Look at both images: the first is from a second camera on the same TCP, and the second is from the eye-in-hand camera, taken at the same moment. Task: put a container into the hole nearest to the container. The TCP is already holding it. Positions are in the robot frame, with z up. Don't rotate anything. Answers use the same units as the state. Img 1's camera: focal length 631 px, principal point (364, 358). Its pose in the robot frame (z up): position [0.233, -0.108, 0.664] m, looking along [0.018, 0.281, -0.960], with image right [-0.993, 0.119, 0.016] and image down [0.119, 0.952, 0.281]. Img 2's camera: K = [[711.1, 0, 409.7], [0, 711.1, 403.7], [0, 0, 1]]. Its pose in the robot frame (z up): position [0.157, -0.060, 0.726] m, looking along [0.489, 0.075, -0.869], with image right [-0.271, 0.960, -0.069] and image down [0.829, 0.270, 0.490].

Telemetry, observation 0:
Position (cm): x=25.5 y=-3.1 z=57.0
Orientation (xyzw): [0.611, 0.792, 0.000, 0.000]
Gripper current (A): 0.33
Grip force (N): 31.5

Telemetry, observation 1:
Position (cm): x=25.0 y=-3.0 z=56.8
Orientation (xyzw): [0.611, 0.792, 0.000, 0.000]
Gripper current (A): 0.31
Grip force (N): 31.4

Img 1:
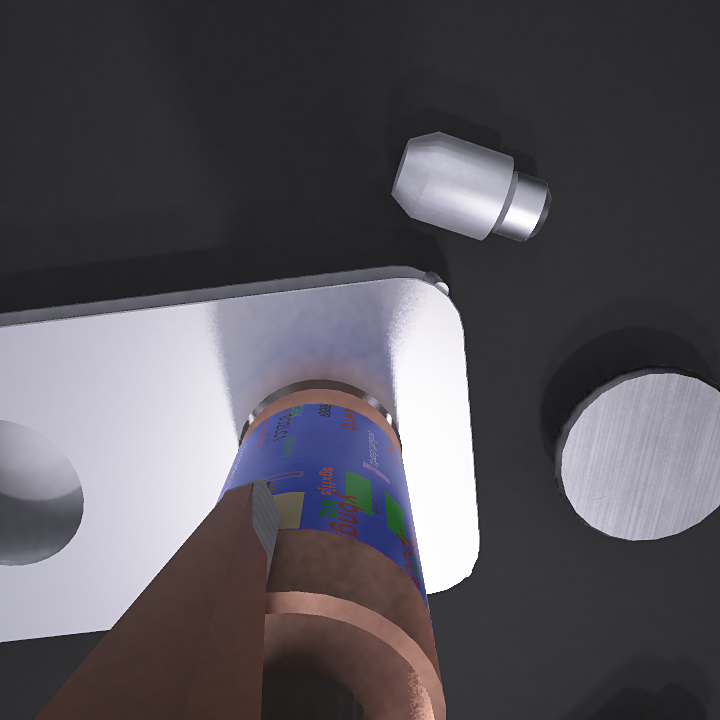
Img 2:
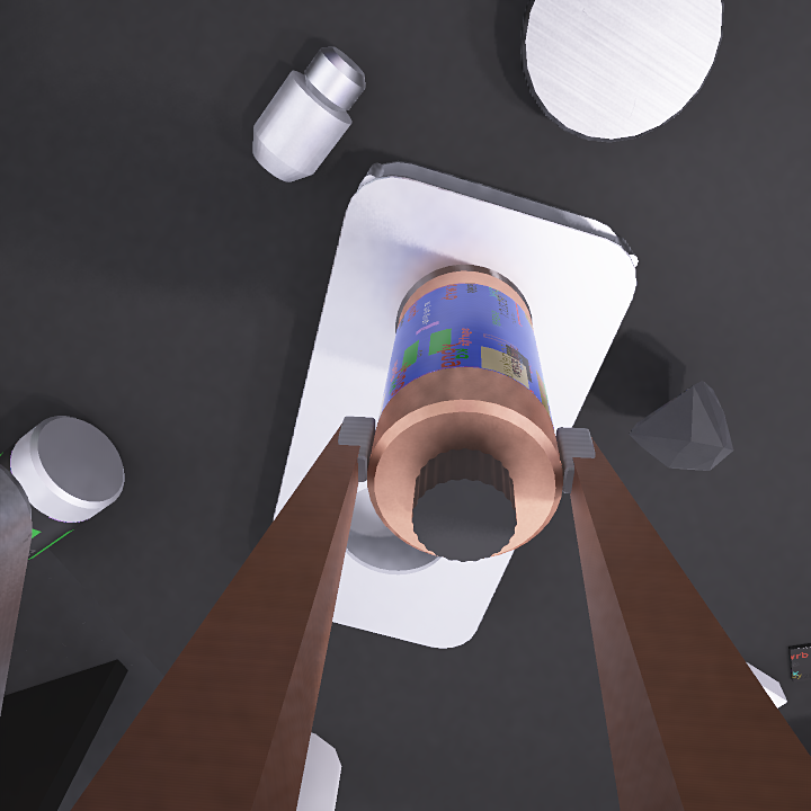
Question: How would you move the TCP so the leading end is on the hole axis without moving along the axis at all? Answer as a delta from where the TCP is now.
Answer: x=0.0 y=0.0 z=0.0

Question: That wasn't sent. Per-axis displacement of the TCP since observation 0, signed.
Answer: x=-0.5 y=0.1 z=-0.2
